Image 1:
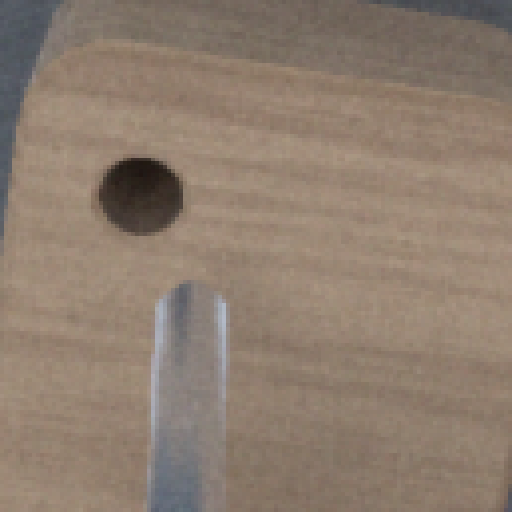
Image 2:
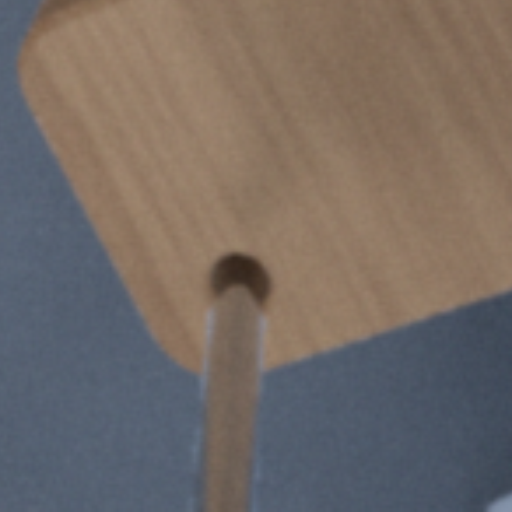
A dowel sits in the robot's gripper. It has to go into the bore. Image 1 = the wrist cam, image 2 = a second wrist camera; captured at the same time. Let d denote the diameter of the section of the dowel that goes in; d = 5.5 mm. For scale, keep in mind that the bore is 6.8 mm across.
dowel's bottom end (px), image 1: (192, 294)
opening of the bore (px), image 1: (140, 199)
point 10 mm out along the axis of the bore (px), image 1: (132, 242)
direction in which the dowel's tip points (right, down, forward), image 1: [-0.02, -0.55, 0.83]
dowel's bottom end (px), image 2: (237, 298)
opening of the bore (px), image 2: (239, 286)
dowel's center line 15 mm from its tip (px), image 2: (229, 417)
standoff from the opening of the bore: 0.009 m
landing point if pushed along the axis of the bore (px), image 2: (250, 232)
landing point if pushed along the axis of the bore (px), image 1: (197, 255)
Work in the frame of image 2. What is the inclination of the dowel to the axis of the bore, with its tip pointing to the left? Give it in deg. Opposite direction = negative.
5
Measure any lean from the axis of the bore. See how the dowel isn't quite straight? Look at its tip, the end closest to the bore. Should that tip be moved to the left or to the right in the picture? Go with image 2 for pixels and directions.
Right
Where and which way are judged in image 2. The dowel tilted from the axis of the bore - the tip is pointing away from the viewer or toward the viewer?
away
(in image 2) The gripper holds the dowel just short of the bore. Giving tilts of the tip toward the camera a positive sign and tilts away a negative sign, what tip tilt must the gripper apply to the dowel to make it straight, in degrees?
+7°
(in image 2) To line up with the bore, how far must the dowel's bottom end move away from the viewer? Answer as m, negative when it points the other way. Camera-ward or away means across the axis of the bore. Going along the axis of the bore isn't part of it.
0.007
